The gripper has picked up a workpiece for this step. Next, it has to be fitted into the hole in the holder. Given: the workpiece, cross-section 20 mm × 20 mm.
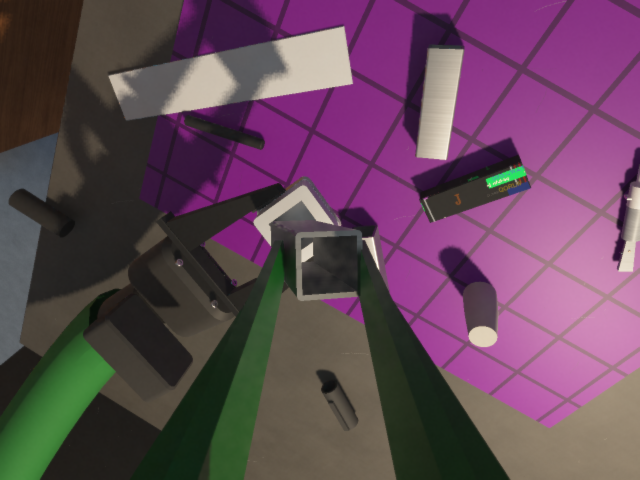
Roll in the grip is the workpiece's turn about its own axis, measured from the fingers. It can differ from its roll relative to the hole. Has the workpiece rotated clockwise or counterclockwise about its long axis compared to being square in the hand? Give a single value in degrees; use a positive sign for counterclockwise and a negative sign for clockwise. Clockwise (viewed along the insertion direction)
1

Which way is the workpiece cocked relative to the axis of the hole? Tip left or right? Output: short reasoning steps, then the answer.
Tip at (294, 243)
50 mm back along its center line: (319, 259)
If it were straight, that would be at (285, 286)
The difference has a component of 34.6 px right
At about 3.1 px/mm, that's 34.6 / 3.1 = 11.2 mm
Its back end leans asin(11.2 / 50) = 13° that way, so its tip points left
Final answer: left

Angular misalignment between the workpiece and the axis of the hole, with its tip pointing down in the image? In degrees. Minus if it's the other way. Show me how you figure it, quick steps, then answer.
Tip at (294, 243)
50 mm back along its center line: (319, 259)
If it were straight, that would be at (285, 286)
The difference has a component of 25.4 px up in the image
At about 2.92 px/mm, that's 25.4 / 2.92 = 8.7 mm
Its back end leans asin(8.7 / 50) = 10° that way, so its tip points down in the image
Final answer: 10

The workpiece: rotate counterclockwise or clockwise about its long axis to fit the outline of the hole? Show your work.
Across its tip, its midline runs from (293, 220) to (294, 266)
Matched to the hole, that would run from (280, 225) to (307, 261)
So it's rolled about 36° clockwise
Final answer: counterclockwise

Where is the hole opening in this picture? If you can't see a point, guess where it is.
(297, 228)

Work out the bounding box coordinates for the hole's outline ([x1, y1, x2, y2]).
[268, 200, 325, 256]

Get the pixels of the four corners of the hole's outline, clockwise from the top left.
(268, 224), (301, 200), (325, 233), (292, 256)

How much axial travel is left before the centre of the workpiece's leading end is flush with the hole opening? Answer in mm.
Can't tell exactly when looking along the axis: about 23 to 45 mm. A look from the side would settle it.

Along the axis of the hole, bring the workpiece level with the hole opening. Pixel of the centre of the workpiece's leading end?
(297, 228)

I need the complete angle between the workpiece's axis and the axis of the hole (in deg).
16°
